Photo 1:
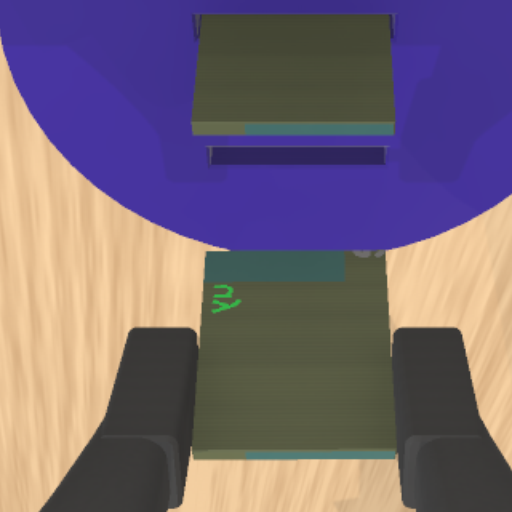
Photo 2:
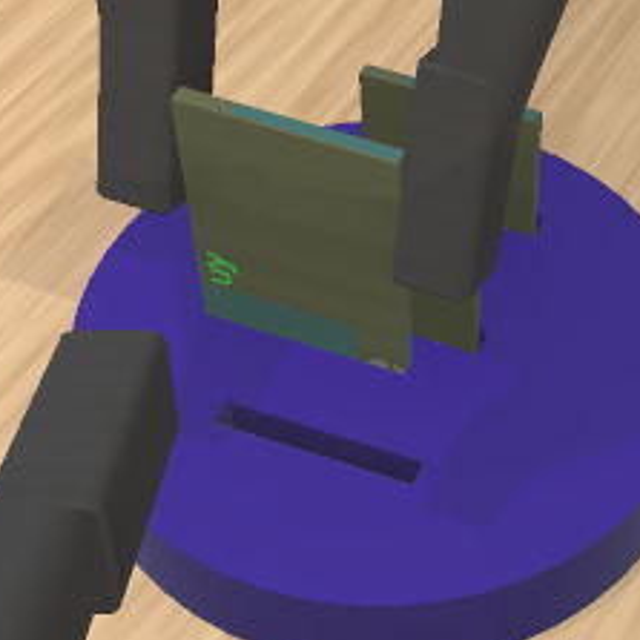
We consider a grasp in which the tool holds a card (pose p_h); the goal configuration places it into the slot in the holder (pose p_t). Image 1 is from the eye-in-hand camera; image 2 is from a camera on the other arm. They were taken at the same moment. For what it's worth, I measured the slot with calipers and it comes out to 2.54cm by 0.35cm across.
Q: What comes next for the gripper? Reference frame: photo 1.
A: It's lined up and straight, so push it straight in.
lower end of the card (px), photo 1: [295, 254]
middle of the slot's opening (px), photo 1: [297, 157]
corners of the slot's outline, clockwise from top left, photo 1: [208, 148], [386, 148], [385, 166], [210, 166]
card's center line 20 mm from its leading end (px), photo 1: [294, 373]
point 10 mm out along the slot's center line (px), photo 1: [297, 206]
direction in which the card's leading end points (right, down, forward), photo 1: [-0.01, -0.82, 0.58]
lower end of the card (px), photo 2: [308, 338]
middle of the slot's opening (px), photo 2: [319, 441]
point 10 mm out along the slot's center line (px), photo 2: [314, 389]
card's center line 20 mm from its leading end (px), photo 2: [296, 211]
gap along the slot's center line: 19.0 mm
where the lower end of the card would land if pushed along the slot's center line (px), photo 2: [318, 440]
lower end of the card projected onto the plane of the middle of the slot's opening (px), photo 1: [297, 157]
